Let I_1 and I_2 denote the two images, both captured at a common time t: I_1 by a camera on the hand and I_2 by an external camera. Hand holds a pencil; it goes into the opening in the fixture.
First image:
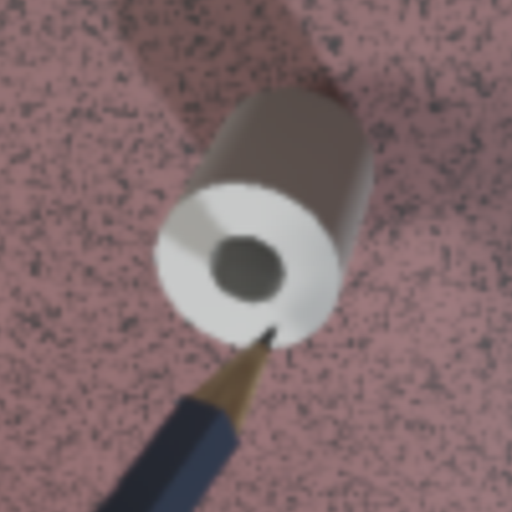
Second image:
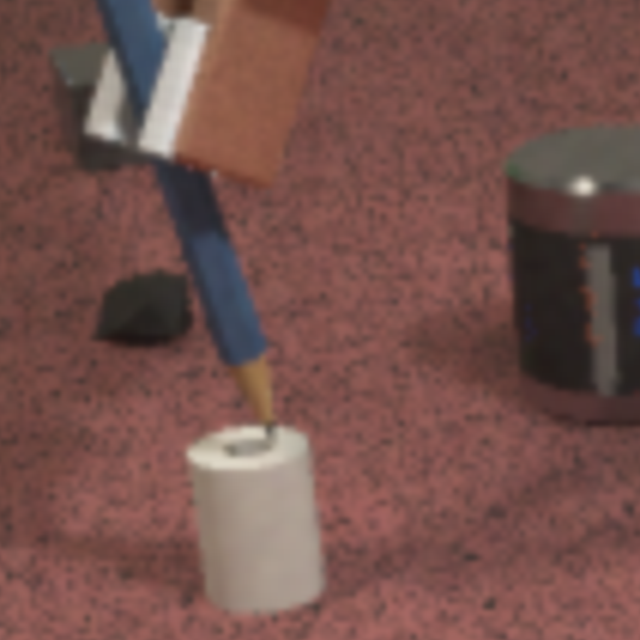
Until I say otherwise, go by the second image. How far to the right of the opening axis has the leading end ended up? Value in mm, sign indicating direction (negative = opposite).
4.8
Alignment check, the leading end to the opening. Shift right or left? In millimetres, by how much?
Left, 4.8 mm
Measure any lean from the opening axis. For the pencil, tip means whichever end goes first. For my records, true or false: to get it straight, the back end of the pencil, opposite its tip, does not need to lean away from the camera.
False
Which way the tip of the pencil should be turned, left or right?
It should be turned to the left.
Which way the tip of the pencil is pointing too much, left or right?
It points too much to the right.
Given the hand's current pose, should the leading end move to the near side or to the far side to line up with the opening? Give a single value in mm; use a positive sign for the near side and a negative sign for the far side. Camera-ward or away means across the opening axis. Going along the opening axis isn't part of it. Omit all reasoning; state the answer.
-5.3
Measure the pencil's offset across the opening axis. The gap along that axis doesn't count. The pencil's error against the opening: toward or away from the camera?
Toward
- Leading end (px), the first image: (274, 327)
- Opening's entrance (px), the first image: (246, 269)
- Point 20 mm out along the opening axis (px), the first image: (202, 366)
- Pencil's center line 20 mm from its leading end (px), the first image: (198, 435)
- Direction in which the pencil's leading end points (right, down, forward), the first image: [0.56, -0.63, 0.54]
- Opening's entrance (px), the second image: (248, 447)
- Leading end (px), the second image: (273, 441)
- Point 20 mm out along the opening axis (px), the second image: (236, 347)
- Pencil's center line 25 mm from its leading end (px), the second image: (233, 324)
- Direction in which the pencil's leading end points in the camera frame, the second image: [0.16, 0.82, 0.55]
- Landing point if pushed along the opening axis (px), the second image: (275, 454)
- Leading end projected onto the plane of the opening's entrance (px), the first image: (279, 314)
